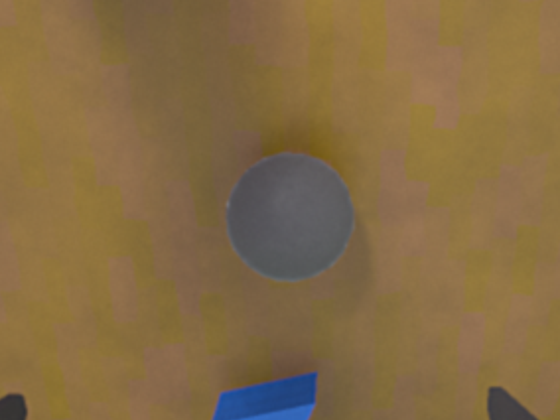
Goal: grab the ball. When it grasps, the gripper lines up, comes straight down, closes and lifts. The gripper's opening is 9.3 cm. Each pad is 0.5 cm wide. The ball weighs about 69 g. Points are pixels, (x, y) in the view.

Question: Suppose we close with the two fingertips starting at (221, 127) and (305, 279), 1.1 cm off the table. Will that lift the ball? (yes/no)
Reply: yes
